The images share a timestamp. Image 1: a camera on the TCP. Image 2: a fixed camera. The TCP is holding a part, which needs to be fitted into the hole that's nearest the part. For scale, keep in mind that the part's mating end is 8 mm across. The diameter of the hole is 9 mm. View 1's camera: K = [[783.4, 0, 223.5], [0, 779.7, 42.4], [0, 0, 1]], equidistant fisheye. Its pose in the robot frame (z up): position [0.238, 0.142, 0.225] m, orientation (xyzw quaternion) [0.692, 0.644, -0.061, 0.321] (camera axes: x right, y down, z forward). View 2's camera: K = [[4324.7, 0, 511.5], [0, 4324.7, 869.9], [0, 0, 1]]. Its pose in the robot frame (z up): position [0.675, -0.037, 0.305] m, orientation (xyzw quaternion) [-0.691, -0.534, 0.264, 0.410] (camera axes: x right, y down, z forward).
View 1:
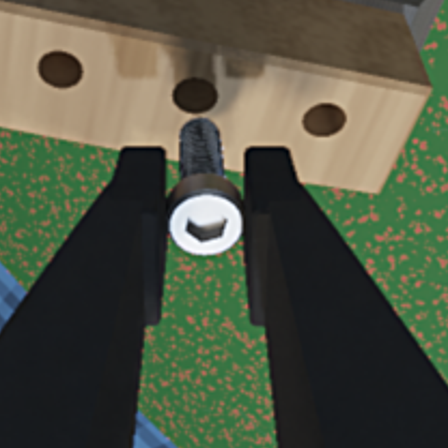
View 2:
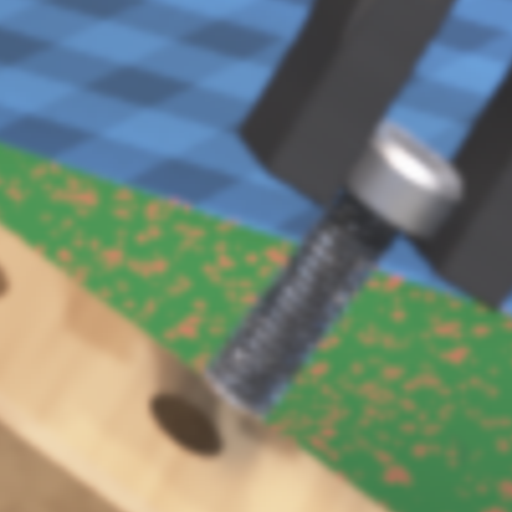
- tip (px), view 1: [199, 134]
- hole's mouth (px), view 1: [195, 96]
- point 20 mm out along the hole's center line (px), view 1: [193, 166]
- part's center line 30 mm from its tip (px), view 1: [206, 224]
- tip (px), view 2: [234, 394]
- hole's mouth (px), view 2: [186, 425]
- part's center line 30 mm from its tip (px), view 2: [414, 153]
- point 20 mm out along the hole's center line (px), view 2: [297, 283]
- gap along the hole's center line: 7.6 mm
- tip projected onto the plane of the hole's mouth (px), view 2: [192, 448]
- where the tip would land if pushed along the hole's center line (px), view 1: [199, 109]

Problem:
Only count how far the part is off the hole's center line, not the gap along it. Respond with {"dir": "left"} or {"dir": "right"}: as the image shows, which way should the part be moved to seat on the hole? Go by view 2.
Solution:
{"dir": "left"}

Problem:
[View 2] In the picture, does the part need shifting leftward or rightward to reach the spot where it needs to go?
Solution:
It needs shifting leftward.

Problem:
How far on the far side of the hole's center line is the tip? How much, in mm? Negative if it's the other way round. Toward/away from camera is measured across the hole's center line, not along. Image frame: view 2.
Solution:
-2.9

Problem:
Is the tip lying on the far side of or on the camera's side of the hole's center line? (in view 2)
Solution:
camera's side

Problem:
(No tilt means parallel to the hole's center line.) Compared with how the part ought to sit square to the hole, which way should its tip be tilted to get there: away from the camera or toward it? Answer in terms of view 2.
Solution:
Away from the camera
